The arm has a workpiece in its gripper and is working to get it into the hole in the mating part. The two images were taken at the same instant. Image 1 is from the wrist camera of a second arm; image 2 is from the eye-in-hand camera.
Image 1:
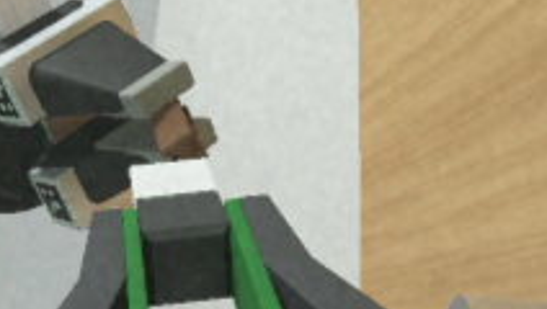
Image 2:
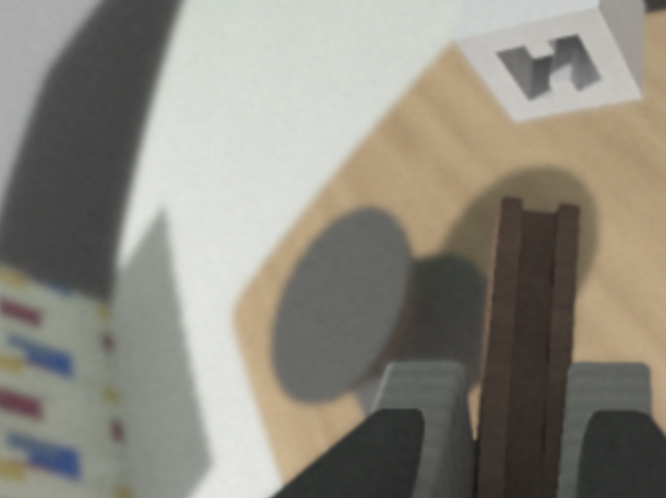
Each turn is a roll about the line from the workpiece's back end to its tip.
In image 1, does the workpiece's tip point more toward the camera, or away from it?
toward
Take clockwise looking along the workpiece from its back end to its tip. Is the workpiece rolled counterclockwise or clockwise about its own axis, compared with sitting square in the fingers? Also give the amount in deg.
14 deg clockwise
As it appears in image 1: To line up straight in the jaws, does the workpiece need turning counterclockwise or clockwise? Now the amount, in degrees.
14 deg clockwise
